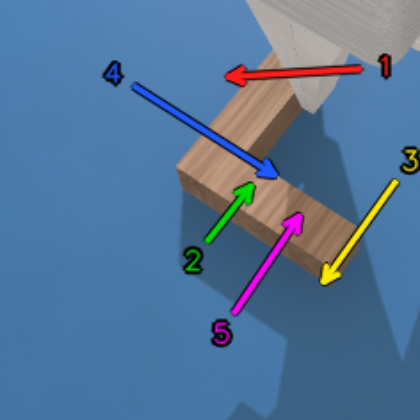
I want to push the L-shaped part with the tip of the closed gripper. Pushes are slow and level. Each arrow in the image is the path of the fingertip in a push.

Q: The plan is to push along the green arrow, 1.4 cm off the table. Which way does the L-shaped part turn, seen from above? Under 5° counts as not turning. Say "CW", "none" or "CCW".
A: none
